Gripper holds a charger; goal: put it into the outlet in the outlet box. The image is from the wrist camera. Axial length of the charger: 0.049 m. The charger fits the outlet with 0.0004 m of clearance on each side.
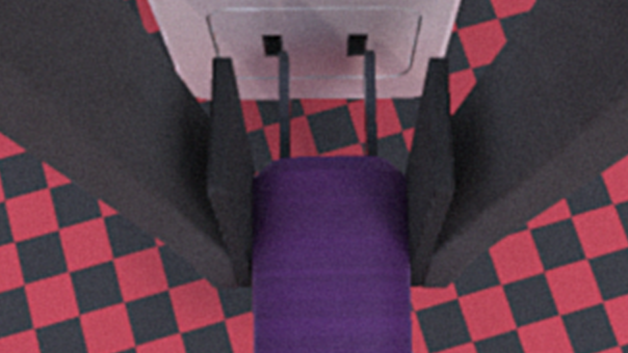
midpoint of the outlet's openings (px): [315, 45]
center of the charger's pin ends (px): [326, 56]
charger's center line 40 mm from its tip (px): [332, 324]
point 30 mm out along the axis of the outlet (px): [316, 238]
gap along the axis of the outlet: 2.3 mm
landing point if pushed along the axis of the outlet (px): [326, 42]
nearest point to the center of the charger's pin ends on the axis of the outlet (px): [315, 59]
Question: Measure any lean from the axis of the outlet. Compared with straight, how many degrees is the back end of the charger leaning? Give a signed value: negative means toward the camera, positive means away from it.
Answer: +6°
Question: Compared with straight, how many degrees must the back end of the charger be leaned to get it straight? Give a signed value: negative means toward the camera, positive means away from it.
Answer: -6°
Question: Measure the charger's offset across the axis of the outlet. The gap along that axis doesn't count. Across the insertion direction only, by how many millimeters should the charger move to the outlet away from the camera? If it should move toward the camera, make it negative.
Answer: +1.2 mm
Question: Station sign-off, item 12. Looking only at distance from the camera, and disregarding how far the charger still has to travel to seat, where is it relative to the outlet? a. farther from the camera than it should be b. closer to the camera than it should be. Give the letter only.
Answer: b
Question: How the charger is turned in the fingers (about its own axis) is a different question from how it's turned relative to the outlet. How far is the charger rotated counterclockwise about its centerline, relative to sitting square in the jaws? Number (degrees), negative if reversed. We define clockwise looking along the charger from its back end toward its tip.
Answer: -1
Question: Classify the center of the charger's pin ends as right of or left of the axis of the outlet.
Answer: right
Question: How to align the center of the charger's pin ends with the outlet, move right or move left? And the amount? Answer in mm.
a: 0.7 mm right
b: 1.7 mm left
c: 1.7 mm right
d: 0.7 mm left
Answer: b
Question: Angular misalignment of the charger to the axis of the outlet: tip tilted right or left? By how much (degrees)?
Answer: left, 1°
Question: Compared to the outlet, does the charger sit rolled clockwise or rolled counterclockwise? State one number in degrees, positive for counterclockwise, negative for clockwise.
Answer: 0
